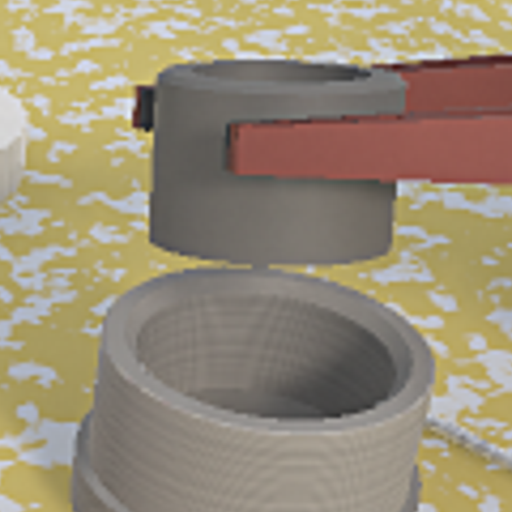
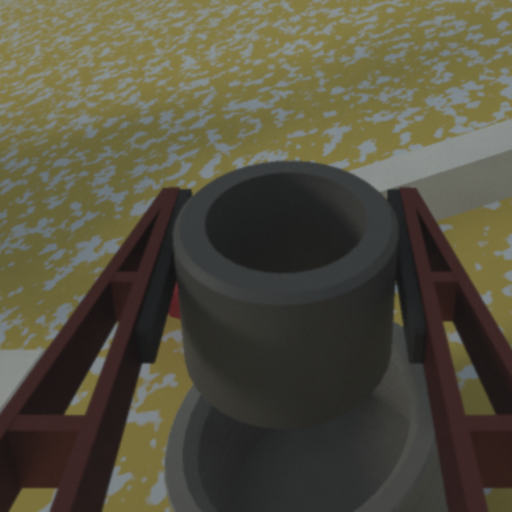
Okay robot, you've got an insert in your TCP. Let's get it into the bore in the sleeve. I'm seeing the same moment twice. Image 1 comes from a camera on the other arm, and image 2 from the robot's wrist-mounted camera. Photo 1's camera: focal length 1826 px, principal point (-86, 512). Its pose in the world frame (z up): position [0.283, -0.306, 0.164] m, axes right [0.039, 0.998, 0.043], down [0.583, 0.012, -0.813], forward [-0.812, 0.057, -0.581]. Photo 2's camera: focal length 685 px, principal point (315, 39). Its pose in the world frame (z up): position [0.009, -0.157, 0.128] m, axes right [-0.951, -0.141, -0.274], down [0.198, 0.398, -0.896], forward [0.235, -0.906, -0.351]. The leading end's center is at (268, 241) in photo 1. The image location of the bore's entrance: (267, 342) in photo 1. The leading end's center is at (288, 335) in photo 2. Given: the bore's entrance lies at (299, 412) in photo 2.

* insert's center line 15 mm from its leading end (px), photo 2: (287, 263)
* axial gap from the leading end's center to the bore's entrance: 15 mm
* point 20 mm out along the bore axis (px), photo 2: (265, 325)
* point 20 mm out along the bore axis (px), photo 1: (289, 220)
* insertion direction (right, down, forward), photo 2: [0.27, 0.90, 0.35]
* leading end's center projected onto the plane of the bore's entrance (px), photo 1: (252, 334)
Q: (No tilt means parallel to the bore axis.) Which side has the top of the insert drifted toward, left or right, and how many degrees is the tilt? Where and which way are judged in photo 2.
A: Right, 14.8°
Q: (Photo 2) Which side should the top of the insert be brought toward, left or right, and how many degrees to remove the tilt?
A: Left, 14.8°
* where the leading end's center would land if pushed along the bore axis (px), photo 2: (313, 401)
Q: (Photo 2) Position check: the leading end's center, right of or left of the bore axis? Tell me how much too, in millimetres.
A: 3 mm right
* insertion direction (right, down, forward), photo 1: [-0.04, 0.81, 0.58]
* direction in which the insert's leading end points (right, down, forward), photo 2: [0.00, 0.93, 0.38]
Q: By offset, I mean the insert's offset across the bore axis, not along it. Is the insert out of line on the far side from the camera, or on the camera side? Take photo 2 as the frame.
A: On the far side from the camera, 1 mm.
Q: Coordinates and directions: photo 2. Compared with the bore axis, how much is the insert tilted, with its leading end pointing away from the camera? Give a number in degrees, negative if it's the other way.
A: 6.0
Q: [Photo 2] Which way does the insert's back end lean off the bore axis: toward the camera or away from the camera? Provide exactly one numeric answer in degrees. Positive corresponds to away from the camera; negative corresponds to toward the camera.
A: -6.0
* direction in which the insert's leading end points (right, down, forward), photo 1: [0.00, 0.94, 0.34]
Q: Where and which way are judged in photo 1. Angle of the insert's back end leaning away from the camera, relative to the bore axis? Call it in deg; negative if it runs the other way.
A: 14.8
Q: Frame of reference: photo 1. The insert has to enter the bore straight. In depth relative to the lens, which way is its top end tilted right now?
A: Away from the lens
